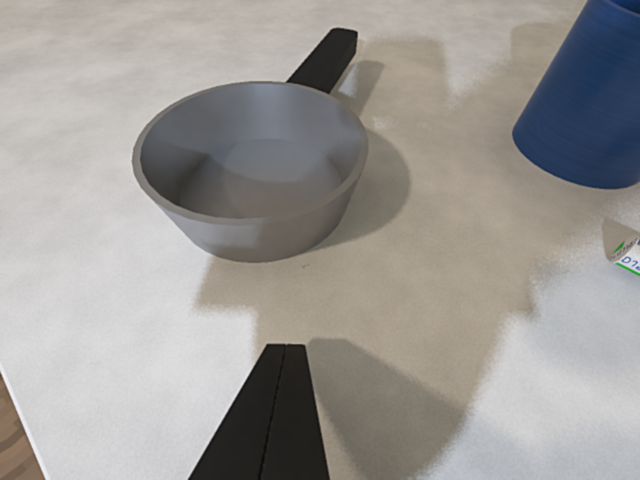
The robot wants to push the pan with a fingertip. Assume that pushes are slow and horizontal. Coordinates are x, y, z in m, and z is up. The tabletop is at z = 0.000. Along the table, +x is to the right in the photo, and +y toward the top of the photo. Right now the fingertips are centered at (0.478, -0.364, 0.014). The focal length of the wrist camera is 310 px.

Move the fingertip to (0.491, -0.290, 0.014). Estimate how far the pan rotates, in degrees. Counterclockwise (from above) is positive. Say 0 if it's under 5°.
12
